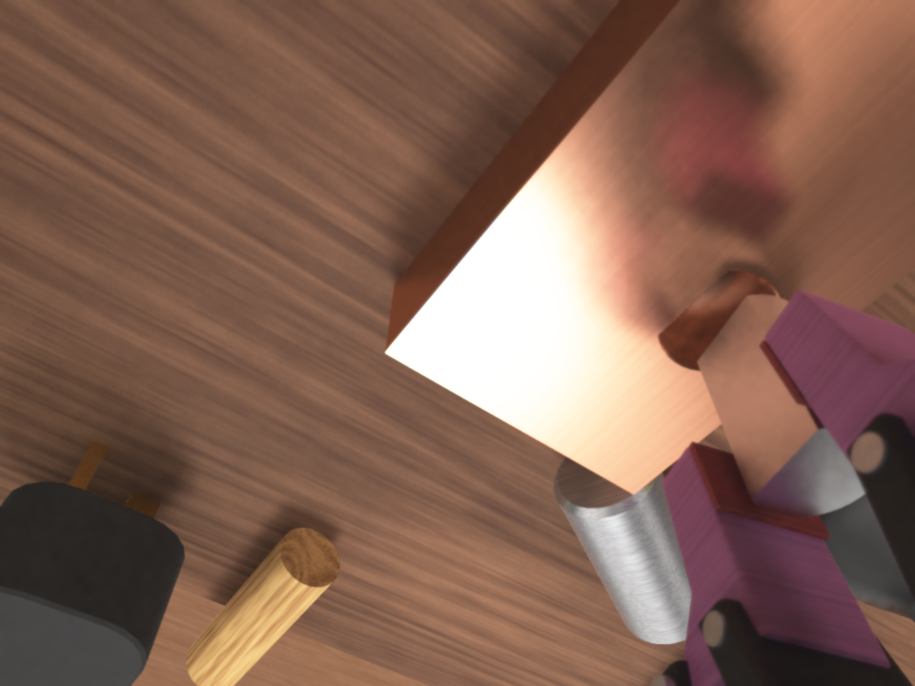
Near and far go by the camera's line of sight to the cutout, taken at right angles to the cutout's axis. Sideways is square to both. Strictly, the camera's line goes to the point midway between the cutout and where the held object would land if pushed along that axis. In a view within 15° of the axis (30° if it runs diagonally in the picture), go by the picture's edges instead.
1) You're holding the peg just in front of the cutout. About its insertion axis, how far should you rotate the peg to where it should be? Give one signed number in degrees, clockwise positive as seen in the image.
+16°
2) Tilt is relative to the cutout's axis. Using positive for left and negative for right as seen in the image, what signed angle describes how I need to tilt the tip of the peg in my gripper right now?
2°
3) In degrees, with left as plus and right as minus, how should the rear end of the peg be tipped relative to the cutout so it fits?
-2°
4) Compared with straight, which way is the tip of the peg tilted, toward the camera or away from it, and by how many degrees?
Toward the camera, 3°
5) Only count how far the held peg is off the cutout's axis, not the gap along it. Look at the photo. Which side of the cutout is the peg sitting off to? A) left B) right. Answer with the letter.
B
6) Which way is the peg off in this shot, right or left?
It's off to the right.
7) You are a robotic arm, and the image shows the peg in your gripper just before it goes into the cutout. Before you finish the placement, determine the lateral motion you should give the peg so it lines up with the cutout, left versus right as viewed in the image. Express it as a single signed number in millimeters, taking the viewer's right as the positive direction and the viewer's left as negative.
-3.0 mm
